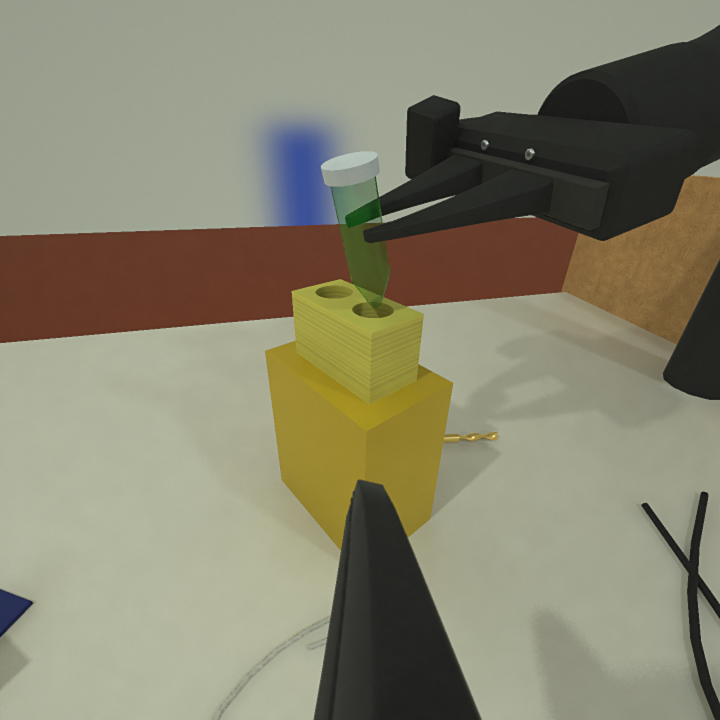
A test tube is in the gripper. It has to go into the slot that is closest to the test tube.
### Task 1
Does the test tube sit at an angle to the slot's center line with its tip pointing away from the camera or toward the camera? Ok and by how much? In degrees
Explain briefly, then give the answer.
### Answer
If it were straight, the test tube would be seen about 68° from end-on
It's seen about 57° from end-on
Its back end leans 68 - 57 = 11° toward the camera, so its tip points away from the camera
Final answer: Away, 11°
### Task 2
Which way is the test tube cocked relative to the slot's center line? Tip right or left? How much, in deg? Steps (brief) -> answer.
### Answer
Tip at (376, 305)
50 mm back along its center line: (360, 219)
If it were straight, that would be at (379, 212)
The difference has a component of 19.1 px left
At about 2.02 px/mm, that's 19.1 / 2.02 = 9.5 mm
Its back end leans asin(9.5 / 50) = 11° that way, so its tip points right
Final answer: Right, 11°
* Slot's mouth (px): (373, 309)
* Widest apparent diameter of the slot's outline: 42 px
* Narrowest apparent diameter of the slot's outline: 16 px
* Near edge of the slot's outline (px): (372, 318)
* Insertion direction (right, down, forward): [-0.01, 0.86, 0.50]
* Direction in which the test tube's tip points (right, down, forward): [0.18, 0.74, 0.65]
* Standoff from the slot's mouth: 2.0 mm
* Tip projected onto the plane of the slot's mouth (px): (375, 309)
